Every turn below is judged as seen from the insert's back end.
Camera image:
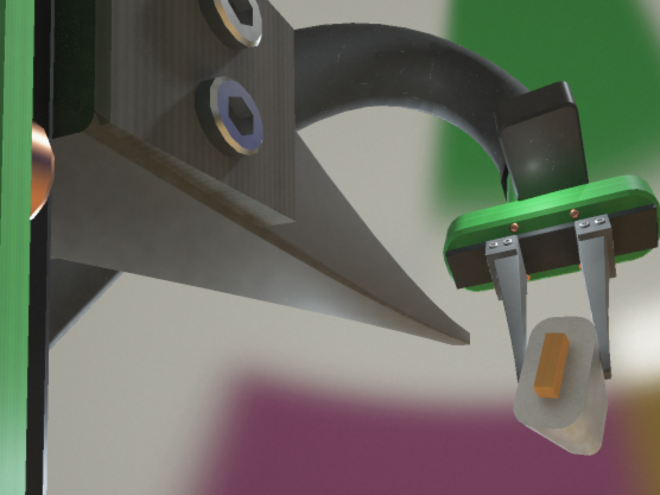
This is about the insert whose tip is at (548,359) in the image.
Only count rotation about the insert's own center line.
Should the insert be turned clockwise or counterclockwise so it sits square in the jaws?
clockwise
